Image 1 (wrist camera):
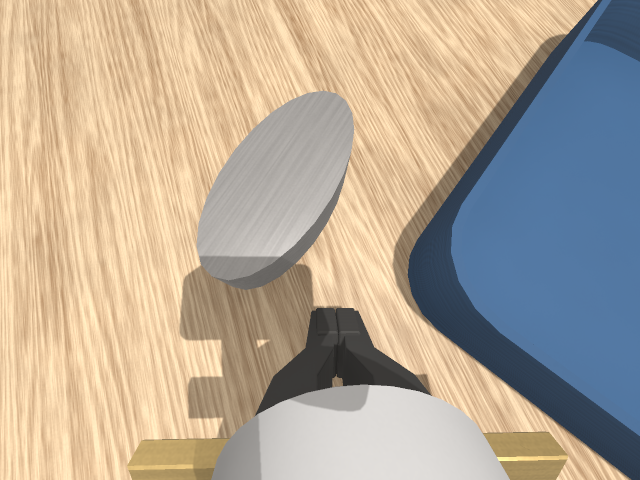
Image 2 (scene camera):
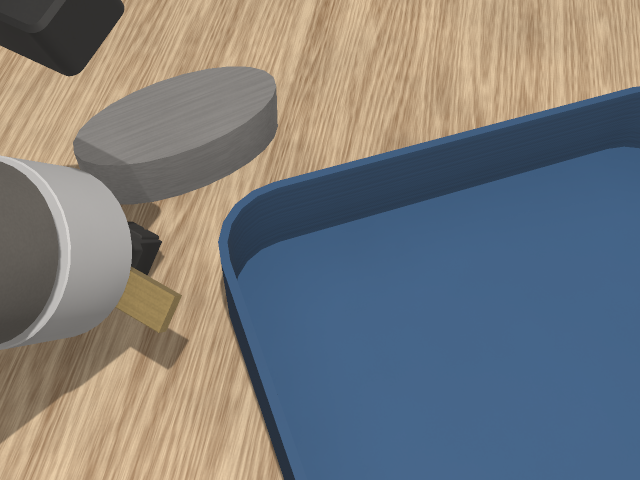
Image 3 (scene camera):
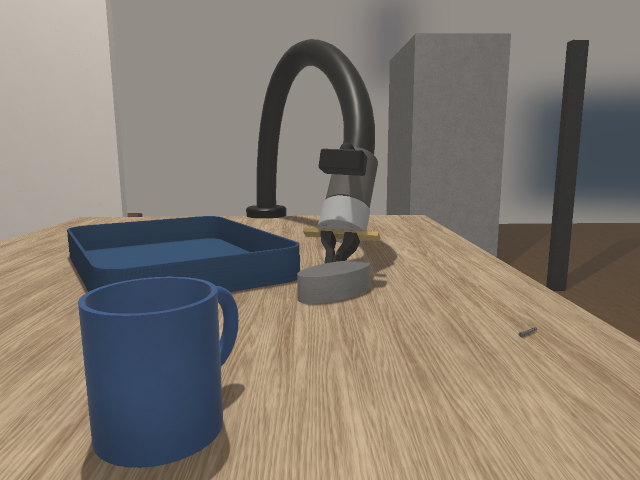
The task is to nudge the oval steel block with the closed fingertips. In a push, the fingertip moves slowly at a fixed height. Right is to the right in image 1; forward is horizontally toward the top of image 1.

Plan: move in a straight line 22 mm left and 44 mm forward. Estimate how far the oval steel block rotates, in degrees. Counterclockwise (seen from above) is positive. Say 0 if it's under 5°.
-16

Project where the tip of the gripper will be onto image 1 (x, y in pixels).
[283, 227]

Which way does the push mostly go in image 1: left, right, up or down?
up

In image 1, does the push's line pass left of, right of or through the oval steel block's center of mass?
Left of it

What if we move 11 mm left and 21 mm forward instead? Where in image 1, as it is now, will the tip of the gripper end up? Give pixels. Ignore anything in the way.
[306, 277]
